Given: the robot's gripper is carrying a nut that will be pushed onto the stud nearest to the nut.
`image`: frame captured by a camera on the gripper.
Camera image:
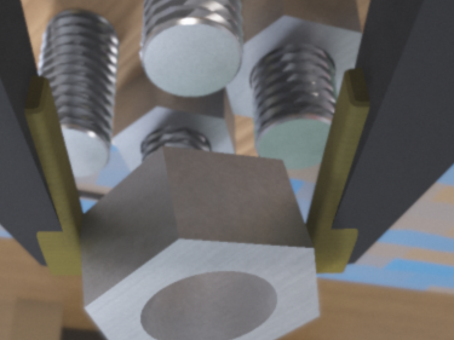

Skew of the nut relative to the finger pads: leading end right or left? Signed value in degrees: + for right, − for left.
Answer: -9
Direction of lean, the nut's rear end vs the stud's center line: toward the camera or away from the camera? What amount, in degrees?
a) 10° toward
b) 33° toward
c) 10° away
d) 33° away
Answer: a
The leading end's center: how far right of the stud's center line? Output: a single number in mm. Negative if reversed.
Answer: 0
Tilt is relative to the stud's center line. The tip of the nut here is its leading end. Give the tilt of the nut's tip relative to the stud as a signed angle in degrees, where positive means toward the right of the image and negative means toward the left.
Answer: -9°
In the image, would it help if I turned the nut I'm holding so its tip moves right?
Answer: Yes
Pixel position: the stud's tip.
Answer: (191, 62)
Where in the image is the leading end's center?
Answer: (191, 225)
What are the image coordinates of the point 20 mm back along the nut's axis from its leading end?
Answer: (208, 310)
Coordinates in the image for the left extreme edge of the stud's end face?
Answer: (144, 63)
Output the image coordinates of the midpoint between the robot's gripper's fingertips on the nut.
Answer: (195, 259)
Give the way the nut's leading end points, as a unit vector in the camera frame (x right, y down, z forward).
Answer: [-0.13, -0.81, 0.57]
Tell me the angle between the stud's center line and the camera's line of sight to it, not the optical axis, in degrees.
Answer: 44°
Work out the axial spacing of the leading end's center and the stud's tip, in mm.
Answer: 43 mm
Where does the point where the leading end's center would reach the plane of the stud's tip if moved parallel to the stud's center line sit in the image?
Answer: (192, 62)
